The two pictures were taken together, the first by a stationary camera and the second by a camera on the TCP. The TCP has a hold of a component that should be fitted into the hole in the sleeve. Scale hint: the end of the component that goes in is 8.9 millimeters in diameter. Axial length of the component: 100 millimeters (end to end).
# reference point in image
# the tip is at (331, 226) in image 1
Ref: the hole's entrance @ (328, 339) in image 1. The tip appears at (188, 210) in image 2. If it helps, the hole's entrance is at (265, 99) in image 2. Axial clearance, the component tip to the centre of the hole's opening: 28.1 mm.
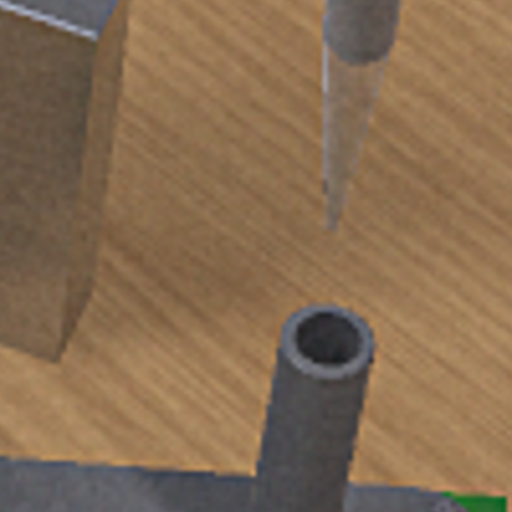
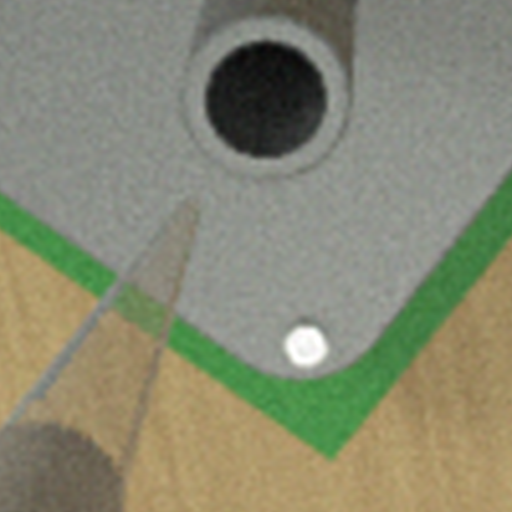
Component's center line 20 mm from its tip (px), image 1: (343, 145)
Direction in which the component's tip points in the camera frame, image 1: [0.01, 0.51, 0.86]
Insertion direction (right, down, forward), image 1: [-0.05, 0.62, 0.78]
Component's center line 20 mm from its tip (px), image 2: (133, 320)
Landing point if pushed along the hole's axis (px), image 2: (210, 110)
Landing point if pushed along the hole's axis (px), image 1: (307, 355)

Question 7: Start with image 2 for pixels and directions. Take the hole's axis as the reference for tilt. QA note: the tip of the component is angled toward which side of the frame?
Right

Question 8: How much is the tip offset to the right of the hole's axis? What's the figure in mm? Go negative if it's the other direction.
-4.3

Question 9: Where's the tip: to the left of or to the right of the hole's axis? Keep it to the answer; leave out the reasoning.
Left

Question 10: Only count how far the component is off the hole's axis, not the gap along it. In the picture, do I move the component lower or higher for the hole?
Move it higher in the picture.

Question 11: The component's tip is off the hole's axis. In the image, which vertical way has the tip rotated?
Up
